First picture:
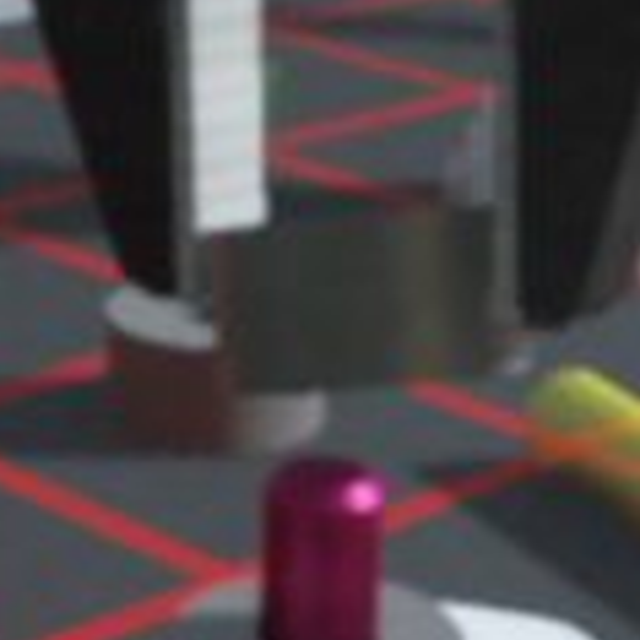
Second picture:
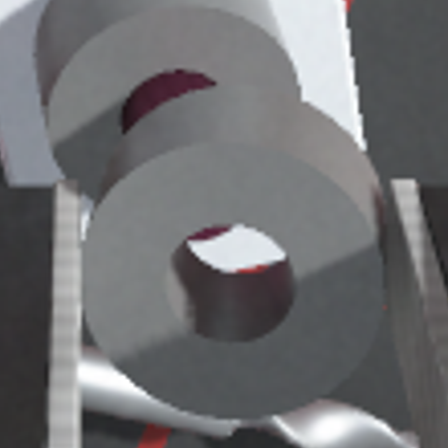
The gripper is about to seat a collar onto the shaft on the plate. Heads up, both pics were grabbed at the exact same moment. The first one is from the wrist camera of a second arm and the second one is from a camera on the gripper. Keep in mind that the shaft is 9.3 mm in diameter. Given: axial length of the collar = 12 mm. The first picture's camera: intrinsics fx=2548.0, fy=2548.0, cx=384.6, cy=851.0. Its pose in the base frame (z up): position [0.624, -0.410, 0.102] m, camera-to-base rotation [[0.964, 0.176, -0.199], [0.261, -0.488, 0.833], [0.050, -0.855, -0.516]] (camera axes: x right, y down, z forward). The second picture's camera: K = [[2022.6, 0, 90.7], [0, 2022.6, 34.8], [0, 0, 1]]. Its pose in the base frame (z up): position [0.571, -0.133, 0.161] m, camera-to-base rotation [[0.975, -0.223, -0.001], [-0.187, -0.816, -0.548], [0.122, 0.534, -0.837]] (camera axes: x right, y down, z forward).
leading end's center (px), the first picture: (374, 382)
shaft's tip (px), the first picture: (324, 473)
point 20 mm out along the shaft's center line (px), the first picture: (334, 208)
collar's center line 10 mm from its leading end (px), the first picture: (363, 243)
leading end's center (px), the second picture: (240, 218)
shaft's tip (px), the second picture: (199, 207)
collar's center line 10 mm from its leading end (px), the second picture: (231, 273)
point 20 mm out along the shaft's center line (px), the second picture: (244, 367)
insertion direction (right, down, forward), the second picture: [-0.12, -0.53, 0.84]
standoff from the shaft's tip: 6 mm
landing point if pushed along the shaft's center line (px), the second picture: (226, 170)
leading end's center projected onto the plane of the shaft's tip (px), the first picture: (370, 463)
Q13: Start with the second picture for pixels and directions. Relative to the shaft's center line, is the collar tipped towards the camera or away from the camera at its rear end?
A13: towards
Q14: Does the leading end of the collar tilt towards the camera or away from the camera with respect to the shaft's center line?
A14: away
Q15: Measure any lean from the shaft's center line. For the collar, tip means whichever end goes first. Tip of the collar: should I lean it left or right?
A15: Left.
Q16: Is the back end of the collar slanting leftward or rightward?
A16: It slants leftward.
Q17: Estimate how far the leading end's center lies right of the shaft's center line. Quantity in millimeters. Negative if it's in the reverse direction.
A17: 3
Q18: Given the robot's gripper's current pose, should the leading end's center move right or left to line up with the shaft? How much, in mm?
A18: 3 mm left
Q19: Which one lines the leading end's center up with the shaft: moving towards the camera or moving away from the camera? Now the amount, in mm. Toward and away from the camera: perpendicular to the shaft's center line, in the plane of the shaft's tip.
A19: 3 mm away
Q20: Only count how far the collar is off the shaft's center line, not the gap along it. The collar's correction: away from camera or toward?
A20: Away from the camera.
